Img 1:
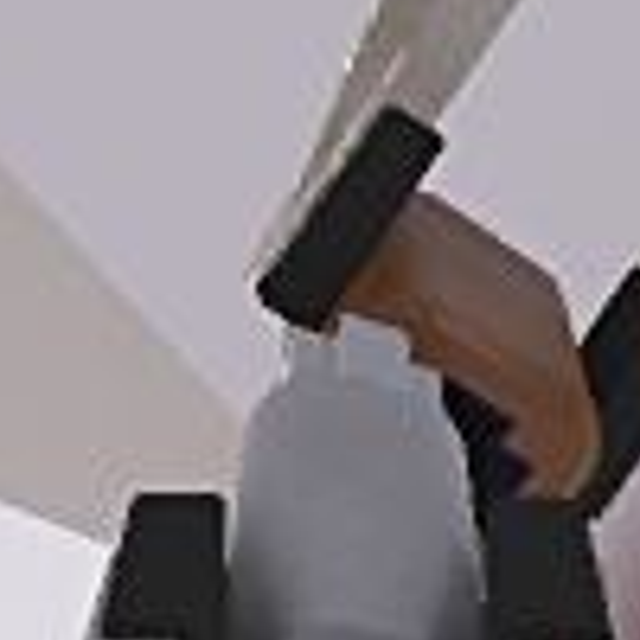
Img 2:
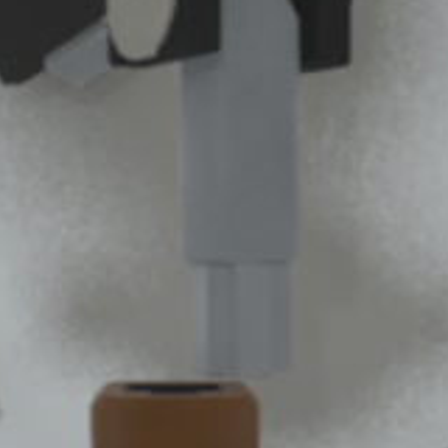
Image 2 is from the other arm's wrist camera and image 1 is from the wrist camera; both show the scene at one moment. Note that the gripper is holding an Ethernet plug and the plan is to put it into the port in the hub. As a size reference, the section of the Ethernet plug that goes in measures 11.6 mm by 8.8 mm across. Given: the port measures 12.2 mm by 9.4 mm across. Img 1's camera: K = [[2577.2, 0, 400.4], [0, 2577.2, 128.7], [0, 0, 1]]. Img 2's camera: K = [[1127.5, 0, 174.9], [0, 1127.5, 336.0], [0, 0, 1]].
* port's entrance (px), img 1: [434, 463]
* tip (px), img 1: [352, 387]
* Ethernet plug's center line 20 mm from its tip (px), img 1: [354, 481]
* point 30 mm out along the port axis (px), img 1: [445, 619]
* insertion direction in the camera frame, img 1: [-0.01, -0.22, 0.98]
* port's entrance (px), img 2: [173, 387]
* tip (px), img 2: [241, 373]
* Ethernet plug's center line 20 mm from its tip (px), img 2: [240, 224]
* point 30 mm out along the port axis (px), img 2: [173, 166]
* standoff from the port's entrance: 2 mm
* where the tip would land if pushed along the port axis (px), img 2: [241, 389]
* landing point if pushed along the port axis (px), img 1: [353, 378]
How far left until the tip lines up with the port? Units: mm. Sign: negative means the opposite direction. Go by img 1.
-6
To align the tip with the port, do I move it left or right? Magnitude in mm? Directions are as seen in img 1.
6 mm right
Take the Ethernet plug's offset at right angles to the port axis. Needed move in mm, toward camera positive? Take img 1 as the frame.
-7 mm
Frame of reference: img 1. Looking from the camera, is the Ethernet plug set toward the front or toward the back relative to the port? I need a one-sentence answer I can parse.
It is set toward the front.
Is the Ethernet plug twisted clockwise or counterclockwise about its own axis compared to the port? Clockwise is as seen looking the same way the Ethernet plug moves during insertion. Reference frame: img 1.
counterclockwise
